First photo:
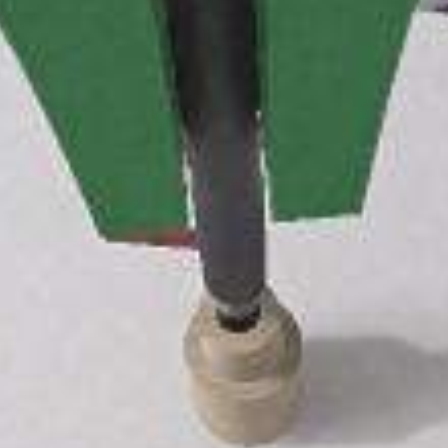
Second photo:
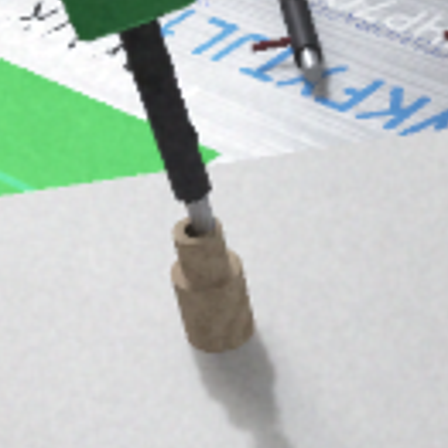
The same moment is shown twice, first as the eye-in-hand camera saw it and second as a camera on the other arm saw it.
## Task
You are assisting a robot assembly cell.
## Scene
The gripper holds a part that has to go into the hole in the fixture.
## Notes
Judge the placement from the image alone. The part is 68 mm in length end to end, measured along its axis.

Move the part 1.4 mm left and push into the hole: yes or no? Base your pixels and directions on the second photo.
No. Tilt the part's top 5° right, pivoting on its lower end. Then make that move, and guide it straight in.
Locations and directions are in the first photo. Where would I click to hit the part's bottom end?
[237, 299]
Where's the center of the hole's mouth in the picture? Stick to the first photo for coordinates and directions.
[238, 313]
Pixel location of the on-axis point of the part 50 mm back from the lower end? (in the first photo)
[215, 60]
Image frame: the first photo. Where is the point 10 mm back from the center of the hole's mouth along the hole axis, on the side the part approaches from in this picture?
[233, 269]
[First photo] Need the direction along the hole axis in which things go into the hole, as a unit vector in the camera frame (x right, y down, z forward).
[0.10, 0.49, 0.87]
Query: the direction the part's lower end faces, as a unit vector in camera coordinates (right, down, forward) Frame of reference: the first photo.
[0.08, 0.41, 0.91]
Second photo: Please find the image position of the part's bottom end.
[204, 225]
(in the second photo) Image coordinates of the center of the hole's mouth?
[196, 229]
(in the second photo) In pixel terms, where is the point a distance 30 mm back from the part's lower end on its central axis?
[148, 57]
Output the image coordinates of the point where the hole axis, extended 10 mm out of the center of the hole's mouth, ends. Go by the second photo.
[184, 175]
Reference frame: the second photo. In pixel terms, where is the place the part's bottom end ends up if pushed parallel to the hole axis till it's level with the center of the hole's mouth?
[204, 226]
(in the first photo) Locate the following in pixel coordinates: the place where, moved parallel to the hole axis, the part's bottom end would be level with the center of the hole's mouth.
[237, 300]
